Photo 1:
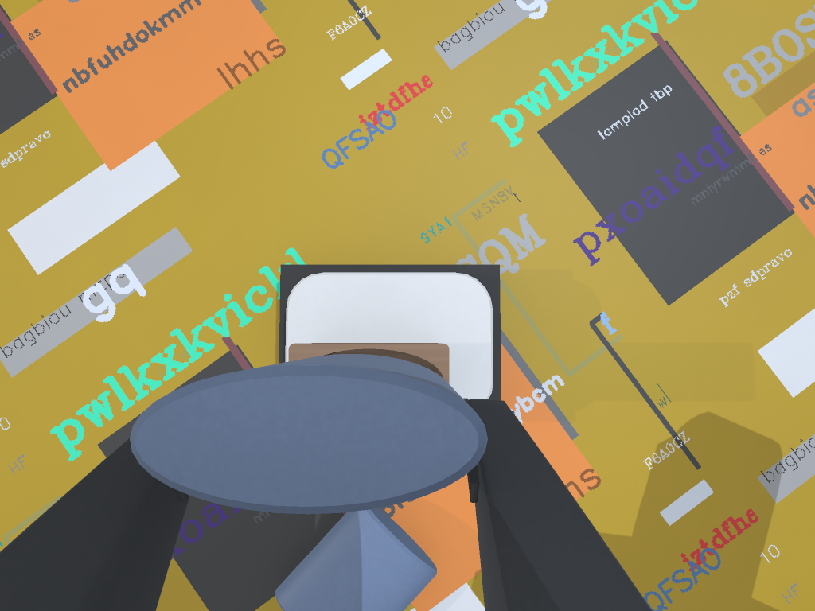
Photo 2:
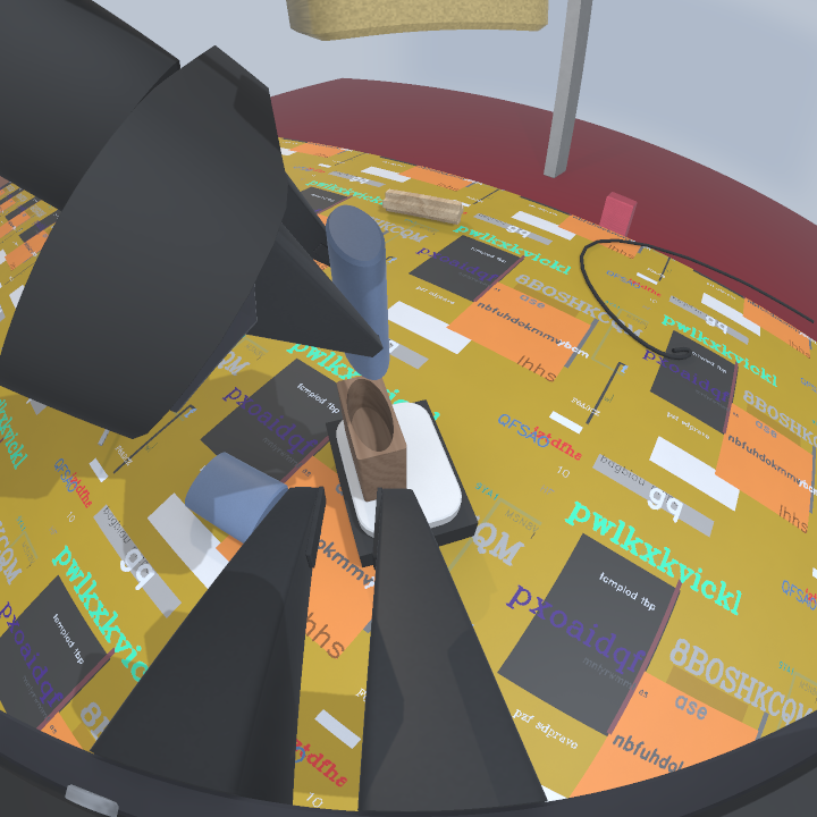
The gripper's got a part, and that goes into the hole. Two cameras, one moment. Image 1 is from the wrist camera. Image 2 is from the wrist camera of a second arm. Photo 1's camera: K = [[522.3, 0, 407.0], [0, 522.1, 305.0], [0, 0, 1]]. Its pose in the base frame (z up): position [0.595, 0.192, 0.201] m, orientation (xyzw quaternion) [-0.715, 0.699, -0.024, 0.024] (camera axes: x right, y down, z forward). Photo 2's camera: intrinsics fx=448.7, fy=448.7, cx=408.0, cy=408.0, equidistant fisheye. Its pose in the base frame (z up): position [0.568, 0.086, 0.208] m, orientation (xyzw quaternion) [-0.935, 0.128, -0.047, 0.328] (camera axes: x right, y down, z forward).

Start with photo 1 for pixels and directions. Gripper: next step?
It's lined up and straight, so slide it straight in.
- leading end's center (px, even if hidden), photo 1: [352, 394]
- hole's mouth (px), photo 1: [368, 381]
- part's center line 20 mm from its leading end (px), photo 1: [338, 408]
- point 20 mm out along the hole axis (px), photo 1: [362, 388]
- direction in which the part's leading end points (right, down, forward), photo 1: [0.00, 0.07, 1.00]
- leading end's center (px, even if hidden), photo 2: [363, 343]
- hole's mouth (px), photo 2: [369, 412]
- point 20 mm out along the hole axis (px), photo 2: [366, 380]
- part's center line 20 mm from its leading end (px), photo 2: [359, 298]
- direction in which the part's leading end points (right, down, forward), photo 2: [0.00, 0.62, 0.78]
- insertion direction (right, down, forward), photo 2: [0.00, 0.63, 0.78]
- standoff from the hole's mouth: 39.0 mm
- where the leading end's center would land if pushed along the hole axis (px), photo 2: [370, 411]
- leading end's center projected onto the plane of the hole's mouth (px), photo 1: [367, 379]
